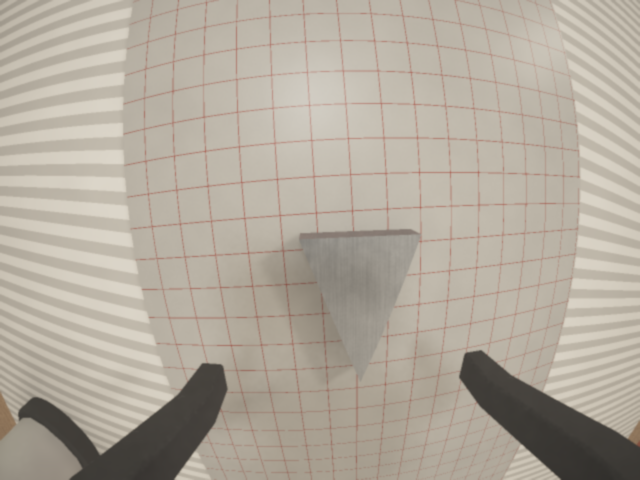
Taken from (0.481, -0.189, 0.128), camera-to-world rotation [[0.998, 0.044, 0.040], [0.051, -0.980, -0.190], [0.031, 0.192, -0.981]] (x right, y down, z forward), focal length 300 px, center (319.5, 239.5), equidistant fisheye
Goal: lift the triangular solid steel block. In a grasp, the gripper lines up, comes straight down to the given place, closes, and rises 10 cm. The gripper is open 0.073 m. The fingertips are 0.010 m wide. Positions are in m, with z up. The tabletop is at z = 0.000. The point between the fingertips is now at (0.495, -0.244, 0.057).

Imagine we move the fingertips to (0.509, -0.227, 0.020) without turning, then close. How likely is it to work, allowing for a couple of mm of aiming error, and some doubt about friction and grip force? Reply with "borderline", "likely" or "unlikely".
unlikely

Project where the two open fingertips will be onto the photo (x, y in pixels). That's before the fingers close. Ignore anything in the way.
(283, 288) and (460, 281)
